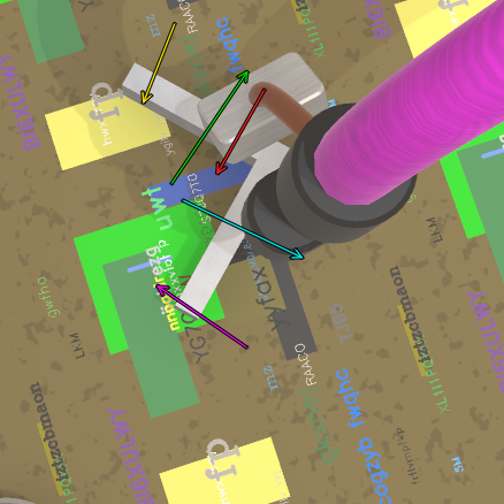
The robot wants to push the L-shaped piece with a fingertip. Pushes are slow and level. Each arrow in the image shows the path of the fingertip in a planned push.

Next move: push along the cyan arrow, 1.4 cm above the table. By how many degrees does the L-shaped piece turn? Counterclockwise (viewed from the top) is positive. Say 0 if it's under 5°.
25
